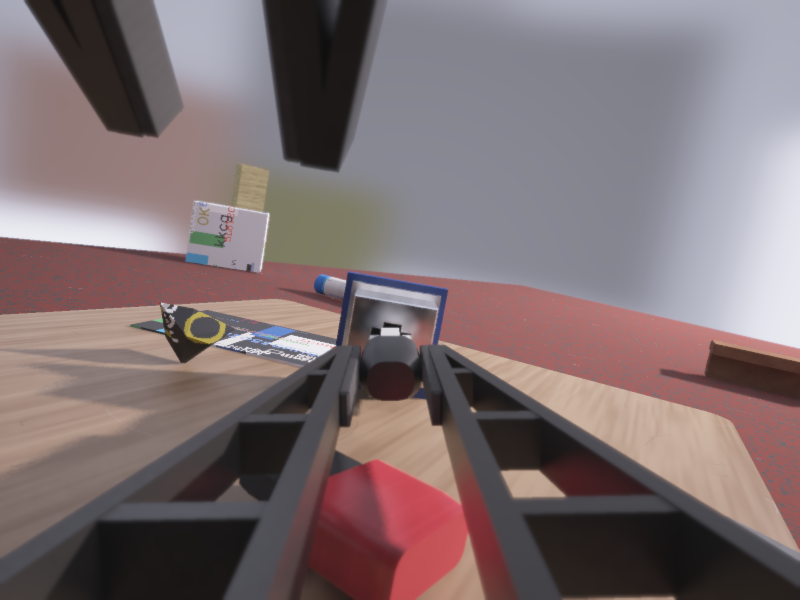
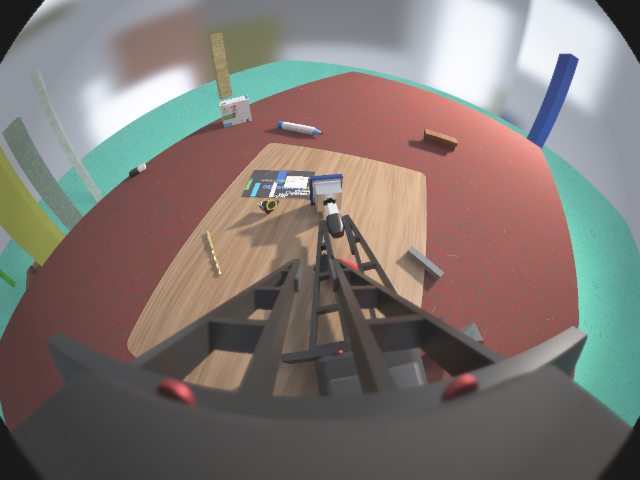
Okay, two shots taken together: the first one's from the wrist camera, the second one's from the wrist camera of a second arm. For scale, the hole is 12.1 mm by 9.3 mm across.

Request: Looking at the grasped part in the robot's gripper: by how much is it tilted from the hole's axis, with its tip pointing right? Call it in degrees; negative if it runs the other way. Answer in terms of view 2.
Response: 0
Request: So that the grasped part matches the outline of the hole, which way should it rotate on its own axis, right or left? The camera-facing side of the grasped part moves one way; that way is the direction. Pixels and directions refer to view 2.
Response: Right
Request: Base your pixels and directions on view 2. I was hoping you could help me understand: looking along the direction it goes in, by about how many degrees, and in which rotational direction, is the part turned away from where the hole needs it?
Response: 10° counterclockwise
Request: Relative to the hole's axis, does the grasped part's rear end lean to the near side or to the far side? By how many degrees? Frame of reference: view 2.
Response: 0°
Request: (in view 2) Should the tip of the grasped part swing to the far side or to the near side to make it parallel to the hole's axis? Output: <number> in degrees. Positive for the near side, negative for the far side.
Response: 0
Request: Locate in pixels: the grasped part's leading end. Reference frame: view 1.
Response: (390, 346)
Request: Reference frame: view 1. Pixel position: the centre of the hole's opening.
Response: (389, 341)
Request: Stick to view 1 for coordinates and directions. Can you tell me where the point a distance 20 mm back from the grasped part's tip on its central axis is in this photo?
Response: (390, 363)
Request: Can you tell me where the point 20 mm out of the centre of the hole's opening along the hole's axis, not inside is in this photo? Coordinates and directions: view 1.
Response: (389, 357)
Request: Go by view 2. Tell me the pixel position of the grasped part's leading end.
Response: (330, 206)
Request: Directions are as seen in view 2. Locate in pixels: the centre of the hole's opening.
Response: (329, 202)
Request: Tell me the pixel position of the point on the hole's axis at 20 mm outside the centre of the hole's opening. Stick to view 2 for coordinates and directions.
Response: (333, 216)
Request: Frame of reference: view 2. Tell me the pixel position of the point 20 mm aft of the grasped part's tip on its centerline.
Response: (334, 221)
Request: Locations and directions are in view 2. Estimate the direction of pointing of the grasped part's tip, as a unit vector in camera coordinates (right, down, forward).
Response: [-0.15, -0.80, 0.59]
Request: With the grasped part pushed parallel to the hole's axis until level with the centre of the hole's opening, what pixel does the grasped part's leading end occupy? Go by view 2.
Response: (329, 202)
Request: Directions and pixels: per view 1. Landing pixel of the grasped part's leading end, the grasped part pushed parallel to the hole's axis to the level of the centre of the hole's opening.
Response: (390, 341)
